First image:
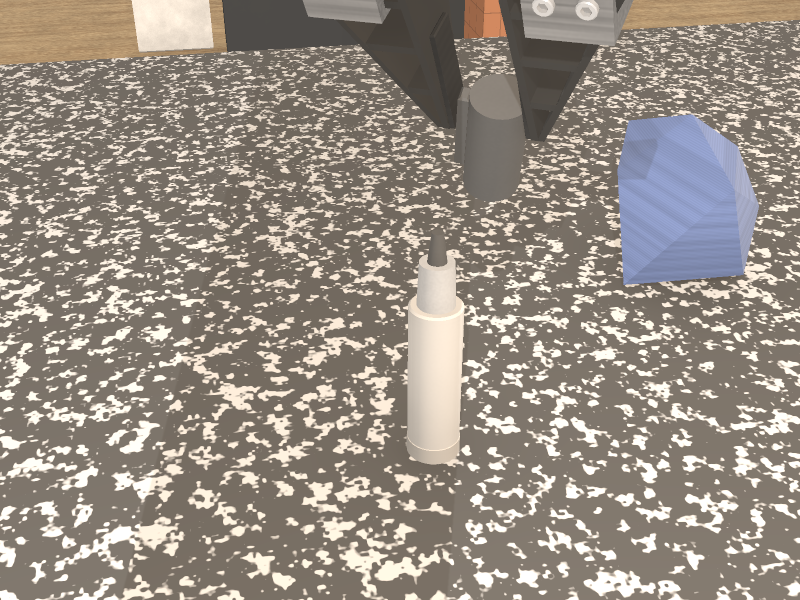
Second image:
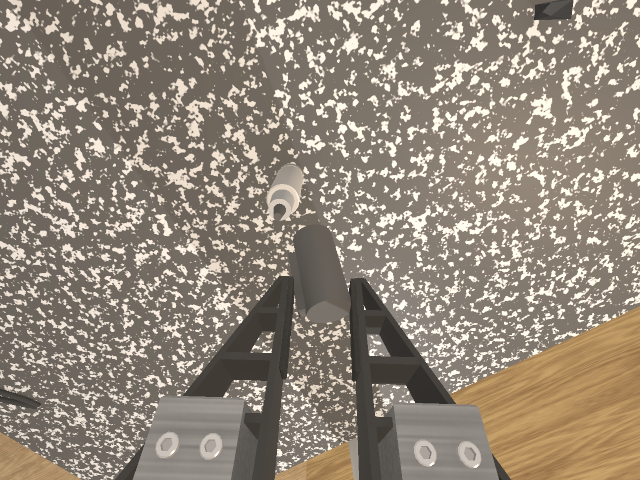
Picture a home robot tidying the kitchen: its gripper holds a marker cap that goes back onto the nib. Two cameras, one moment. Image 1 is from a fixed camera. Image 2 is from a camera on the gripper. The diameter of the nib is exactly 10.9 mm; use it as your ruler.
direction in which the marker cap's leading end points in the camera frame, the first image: [0.01, 0.53, 0.85]
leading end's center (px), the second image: (312, 237)
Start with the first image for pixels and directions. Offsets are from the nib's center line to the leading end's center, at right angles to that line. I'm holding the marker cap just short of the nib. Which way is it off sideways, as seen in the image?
Right.
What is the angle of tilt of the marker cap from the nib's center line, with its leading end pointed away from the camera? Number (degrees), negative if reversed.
26
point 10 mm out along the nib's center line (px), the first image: (438, 197)
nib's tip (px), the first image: (437, 232)
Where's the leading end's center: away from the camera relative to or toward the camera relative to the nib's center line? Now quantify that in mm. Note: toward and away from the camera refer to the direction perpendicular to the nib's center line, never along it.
6.1 mm toward
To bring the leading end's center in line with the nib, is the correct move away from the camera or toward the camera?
away
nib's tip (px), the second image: (277, 216)
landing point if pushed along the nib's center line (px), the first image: (487, 245)
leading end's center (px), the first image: (490, 180)
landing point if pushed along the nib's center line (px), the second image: (312, 219)
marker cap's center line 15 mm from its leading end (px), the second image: (320, 272)
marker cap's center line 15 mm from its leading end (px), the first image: (495, 139)
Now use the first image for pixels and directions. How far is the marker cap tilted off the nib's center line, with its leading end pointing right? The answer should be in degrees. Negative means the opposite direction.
-1
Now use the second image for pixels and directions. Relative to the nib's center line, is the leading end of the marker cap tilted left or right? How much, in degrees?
15 degrees left
